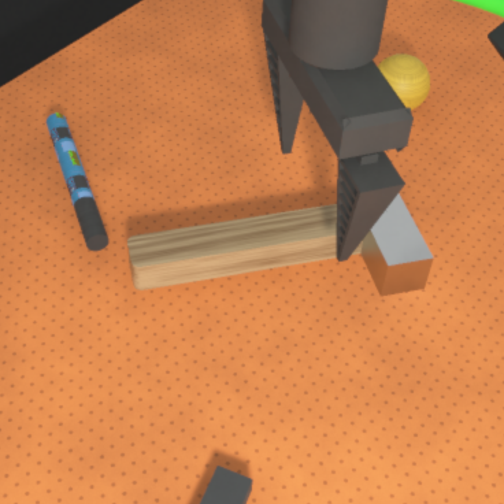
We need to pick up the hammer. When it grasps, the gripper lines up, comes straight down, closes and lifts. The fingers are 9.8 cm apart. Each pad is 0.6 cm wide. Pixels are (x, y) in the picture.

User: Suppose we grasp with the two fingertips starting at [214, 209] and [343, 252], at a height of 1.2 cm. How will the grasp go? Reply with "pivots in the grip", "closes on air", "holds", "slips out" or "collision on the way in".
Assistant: pivots in the grip
